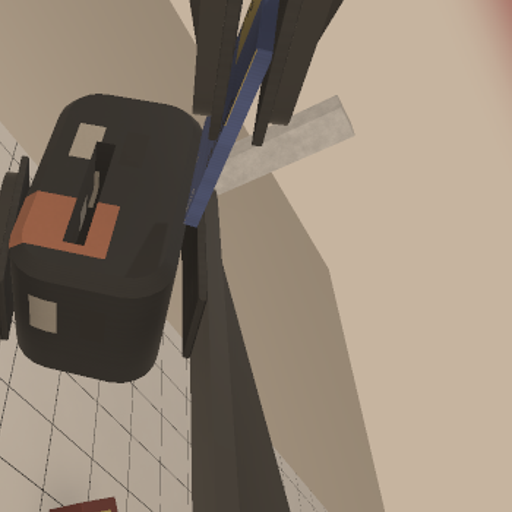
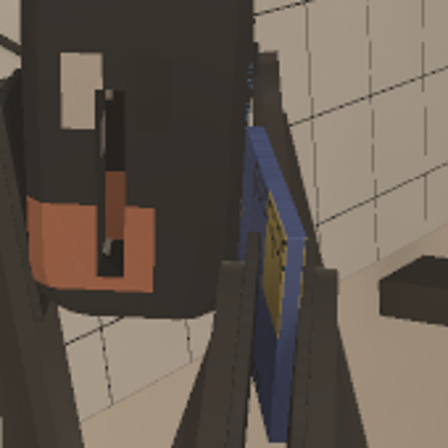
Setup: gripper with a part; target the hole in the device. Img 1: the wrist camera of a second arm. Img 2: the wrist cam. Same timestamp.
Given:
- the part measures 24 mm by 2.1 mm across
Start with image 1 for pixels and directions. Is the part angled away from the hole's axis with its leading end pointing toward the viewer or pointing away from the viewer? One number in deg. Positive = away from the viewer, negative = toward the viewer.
1
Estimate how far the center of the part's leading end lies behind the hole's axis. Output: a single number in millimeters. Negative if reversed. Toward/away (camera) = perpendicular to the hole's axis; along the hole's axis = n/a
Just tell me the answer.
-2
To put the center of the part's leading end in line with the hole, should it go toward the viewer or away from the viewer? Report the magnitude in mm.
2 mm away
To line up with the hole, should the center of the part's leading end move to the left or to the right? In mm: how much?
18 mm left
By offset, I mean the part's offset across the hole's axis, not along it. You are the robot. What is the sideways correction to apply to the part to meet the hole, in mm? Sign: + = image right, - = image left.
-18 mm
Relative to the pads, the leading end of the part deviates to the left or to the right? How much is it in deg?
10° left
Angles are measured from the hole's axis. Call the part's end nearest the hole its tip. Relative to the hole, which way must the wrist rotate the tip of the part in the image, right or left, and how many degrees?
Right, 7 degrees
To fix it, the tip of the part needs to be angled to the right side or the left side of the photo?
It needs to be angled to the right side.
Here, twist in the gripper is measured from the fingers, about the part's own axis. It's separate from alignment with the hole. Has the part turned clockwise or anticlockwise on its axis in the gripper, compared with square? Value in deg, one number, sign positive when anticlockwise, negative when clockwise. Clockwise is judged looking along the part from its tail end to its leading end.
0
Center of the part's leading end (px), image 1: [200, 172]
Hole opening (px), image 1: [90, 190]
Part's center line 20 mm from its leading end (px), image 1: [241, 73]
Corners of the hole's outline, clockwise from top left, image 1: [96, 141], [116, 144], [84, 245], [62, 241]
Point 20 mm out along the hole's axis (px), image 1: [95, 98]
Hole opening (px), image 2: [110, 187]
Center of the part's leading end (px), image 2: [248, 220]
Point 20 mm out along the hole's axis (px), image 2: [94, 251]
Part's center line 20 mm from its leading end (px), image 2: [270, 293]
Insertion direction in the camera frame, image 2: [0.04, -0.54, 0.84]
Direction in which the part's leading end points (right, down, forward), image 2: [-0.08, -0.55, 0.83]
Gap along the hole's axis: 9 mm
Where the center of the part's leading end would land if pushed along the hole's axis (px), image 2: [248, 193]
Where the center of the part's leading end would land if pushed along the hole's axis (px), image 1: [192, 209]
